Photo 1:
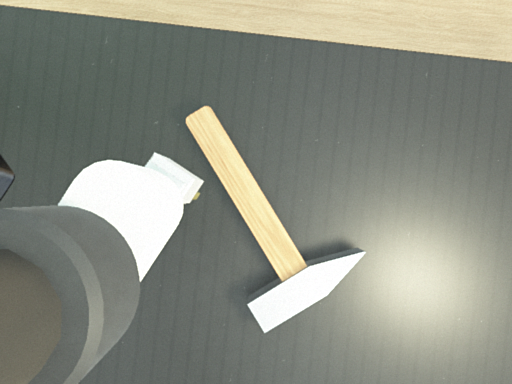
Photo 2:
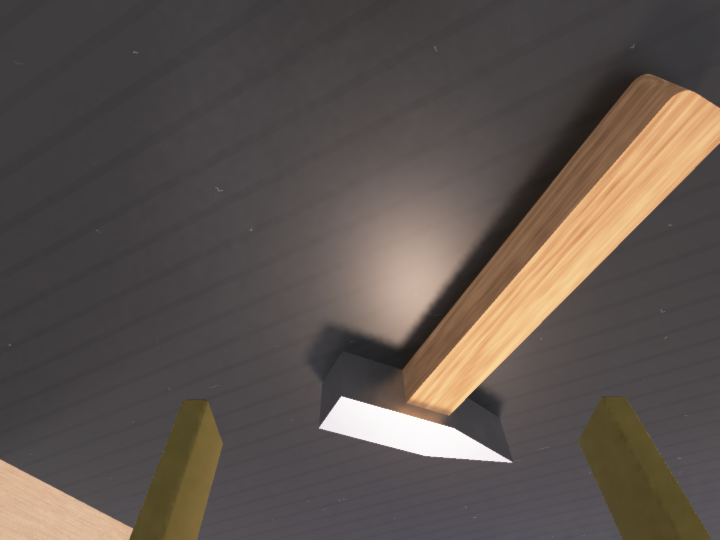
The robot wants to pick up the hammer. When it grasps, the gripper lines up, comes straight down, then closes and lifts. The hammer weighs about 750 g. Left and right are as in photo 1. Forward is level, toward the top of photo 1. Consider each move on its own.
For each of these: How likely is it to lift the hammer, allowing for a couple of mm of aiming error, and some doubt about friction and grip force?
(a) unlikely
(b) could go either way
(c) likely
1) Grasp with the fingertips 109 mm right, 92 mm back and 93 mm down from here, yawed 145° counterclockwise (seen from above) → a
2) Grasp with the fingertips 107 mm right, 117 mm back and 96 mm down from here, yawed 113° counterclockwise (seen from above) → a
